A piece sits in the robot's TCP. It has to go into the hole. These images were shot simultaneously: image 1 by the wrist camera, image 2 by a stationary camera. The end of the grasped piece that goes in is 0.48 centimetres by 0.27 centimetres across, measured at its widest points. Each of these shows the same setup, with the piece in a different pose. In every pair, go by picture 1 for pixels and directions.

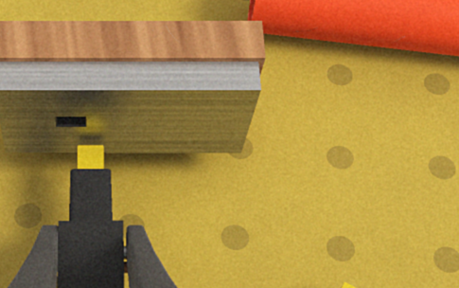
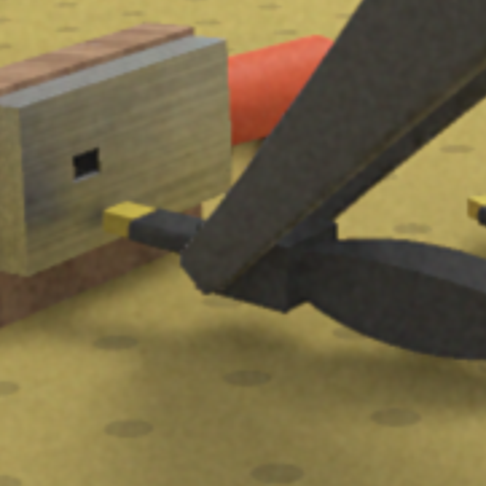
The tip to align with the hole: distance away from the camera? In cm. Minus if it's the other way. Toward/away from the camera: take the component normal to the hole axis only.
-0.72
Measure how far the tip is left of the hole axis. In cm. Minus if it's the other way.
-0.36
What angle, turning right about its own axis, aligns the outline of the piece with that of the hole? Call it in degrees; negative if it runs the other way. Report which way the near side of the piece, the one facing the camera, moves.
0
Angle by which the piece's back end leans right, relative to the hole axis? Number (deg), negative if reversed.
0
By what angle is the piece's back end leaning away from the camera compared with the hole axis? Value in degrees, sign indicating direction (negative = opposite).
+5

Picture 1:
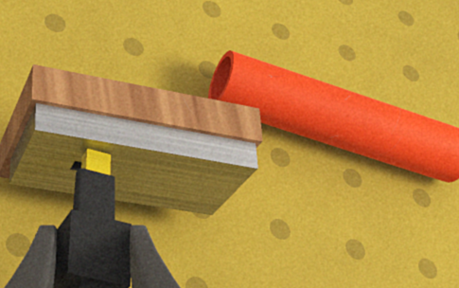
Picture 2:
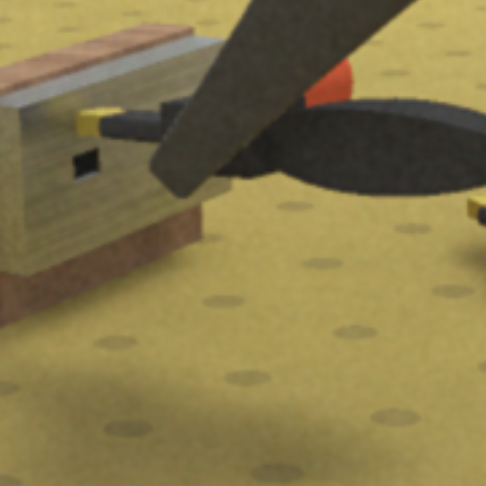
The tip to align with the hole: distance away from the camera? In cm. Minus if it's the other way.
+0.51
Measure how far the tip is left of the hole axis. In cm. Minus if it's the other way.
-0.20
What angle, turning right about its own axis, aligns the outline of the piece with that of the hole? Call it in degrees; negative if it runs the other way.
-4
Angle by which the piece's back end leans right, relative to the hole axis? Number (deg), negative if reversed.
-2
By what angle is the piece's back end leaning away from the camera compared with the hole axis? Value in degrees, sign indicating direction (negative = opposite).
-4

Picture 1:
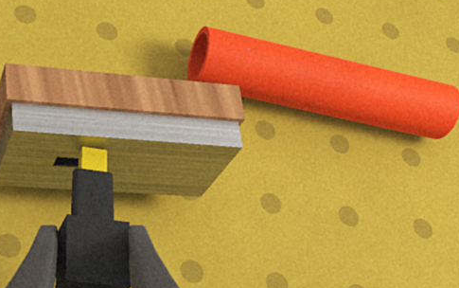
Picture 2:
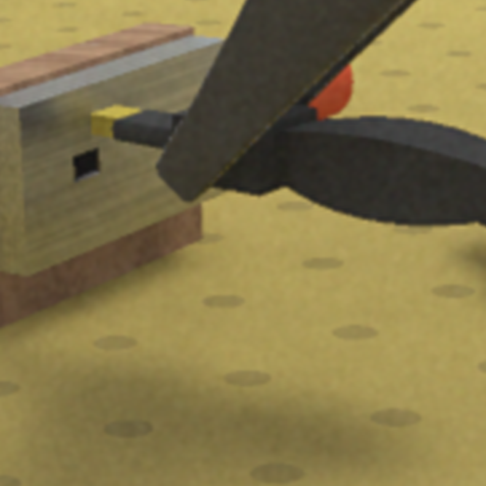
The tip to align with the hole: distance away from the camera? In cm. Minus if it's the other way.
+0.37
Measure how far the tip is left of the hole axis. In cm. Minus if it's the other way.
-0.47
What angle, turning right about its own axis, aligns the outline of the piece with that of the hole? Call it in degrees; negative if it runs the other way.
+1
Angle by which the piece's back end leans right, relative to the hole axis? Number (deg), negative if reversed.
-5
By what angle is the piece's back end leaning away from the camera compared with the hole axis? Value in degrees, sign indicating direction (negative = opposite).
-1

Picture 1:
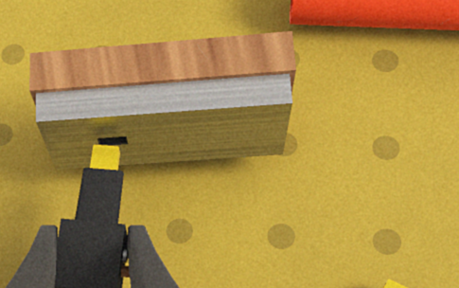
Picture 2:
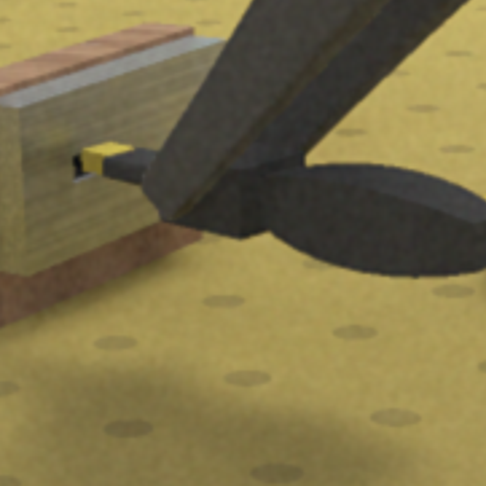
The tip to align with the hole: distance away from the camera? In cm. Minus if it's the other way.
+0.14
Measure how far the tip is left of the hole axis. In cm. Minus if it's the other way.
+0.11
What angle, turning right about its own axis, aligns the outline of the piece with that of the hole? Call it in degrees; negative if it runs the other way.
-1
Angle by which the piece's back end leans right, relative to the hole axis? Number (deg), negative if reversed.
-8
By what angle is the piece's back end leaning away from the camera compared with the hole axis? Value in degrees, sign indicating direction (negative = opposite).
+2
